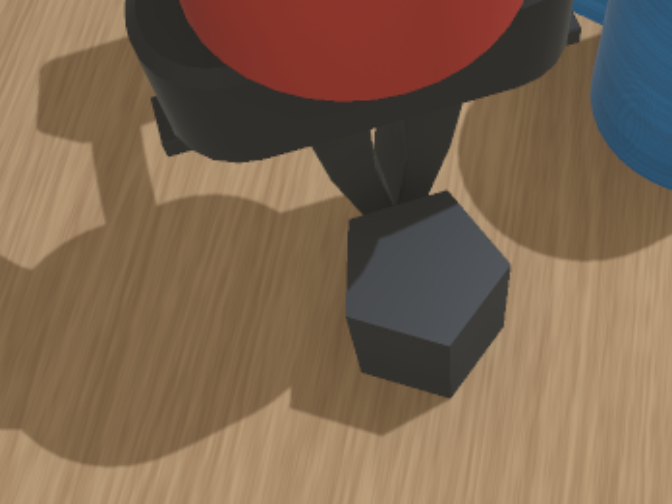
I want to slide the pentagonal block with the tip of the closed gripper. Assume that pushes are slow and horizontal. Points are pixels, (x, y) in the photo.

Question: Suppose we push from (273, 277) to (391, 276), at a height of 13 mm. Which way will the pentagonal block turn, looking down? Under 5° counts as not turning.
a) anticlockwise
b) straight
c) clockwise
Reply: c
